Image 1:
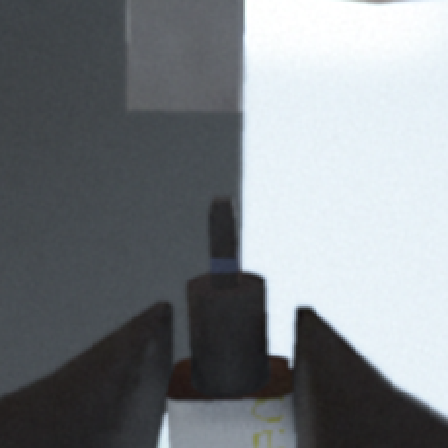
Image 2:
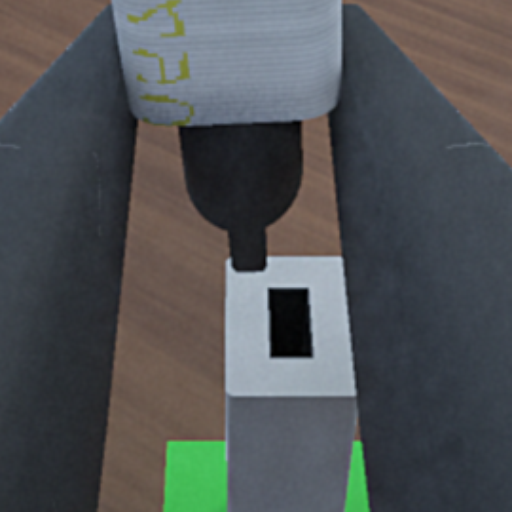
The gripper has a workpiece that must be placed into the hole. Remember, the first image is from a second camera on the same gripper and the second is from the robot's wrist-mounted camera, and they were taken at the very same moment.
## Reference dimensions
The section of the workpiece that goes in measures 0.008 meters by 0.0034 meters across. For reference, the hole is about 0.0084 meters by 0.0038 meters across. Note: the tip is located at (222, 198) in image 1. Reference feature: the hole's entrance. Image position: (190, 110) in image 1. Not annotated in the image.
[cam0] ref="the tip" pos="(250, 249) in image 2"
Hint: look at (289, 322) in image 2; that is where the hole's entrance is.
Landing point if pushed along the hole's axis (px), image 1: (223, 111)
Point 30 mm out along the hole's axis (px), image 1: (189, 342)
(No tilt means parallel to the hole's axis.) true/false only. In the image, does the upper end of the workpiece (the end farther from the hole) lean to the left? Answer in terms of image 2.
true
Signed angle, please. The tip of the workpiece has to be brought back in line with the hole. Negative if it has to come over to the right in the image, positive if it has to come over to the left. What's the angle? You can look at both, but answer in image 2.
3.6°
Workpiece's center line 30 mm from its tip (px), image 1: (233, 419)
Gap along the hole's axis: 10.8 mm
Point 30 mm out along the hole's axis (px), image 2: (302, 93)
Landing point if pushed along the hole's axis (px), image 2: (249, 321)
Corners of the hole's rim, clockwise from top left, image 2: (270, 289), (306, 289), (311, 356), (272, 356)
